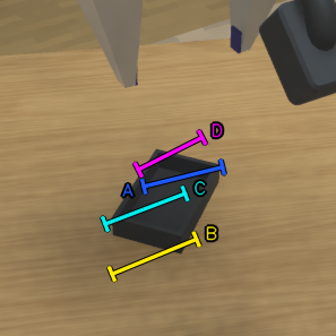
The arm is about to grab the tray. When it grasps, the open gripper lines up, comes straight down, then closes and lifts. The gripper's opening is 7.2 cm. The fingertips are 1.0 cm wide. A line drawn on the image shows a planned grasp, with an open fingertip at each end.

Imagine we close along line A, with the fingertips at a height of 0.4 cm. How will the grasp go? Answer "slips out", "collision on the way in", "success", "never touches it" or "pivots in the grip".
collision on the way in
